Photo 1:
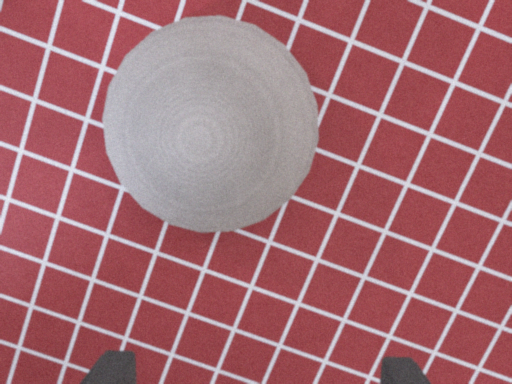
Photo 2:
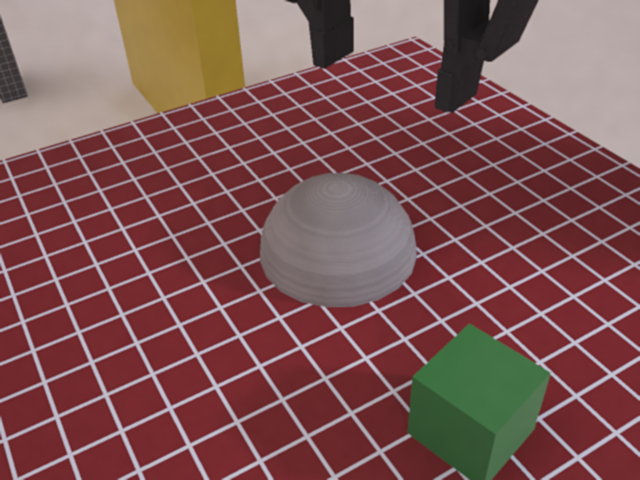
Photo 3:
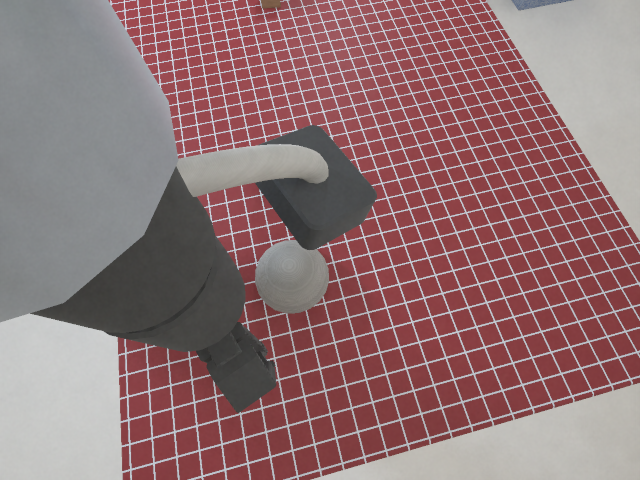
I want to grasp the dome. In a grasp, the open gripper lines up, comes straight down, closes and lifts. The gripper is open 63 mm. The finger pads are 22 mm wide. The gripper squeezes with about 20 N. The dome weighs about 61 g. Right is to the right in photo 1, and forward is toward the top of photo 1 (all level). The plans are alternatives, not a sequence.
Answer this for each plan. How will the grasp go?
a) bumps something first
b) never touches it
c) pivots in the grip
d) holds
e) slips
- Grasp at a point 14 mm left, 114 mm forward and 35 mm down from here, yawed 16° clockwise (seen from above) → b
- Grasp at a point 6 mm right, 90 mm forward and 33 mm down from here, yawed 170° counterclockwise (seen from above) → a
